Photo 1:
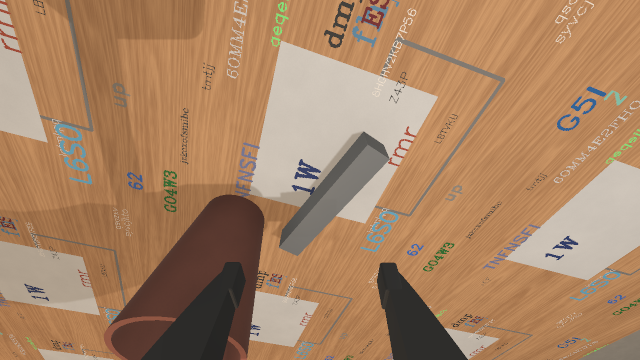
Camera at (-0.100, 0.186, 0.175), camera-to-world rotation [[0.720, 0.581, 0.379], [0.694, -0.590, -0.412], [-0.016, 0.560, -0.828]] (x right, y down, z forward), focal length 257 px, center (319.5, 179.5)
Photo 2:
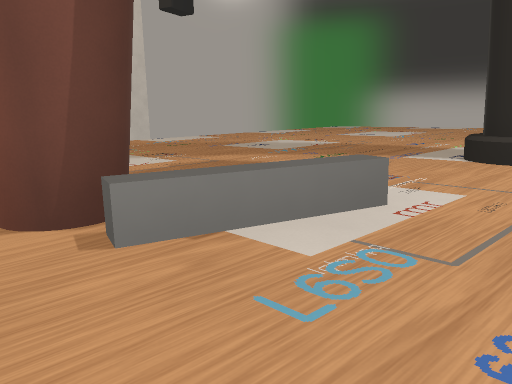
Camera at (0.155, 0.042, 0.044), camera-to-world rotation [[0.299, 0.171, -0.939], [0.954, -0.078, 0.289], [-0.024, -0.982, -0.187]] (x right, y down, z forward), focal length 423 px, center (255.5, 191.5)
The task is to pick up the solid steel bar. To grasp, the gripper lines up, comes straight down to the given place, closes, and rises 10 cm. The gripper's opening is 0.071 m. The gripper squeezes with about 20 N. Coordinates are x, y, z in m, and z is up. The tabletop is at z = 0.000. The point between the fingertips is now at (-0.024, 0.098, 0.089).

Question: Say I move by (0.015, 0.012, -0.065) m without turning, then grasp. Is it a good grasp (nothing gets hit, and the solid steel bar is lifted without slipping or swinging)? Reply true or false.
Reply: false
